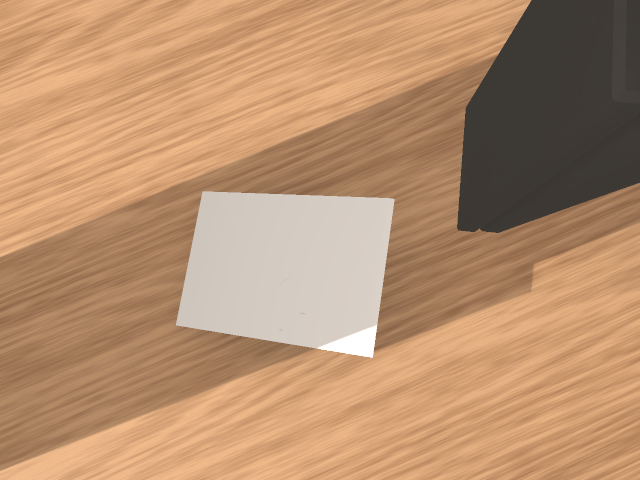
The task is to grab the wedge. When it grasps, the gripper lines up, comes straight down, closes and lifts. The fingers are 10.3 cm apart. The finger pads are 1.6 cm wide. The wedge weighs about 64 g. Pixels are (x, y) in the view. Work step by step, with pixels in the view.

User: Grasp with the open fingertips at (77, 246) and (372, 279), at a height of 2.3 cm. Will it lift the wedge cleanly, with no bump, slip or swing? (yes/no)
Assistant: Way in: a finger hits the wedge at (379, 299).
Answer: no
